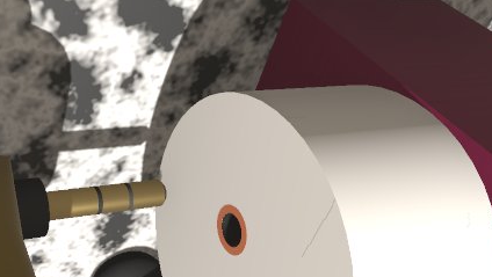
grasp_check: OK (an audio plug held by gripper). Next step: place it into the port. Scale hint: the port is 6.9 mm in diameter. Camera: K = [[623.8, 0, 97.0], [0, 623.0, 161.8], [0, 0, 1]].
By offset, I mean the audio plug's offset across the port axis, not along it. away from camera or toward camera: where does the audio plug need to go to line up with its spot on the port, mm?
toward camera, 24 mm

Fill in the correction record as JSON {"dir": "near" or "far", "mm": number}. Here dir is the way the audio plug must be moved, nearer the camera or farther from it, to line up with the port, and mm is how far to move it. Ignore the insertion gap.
{"dir": "near", "mm": 24}

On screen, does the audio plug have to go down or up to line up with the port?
Down

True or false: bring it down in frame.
True

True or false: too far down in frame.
False
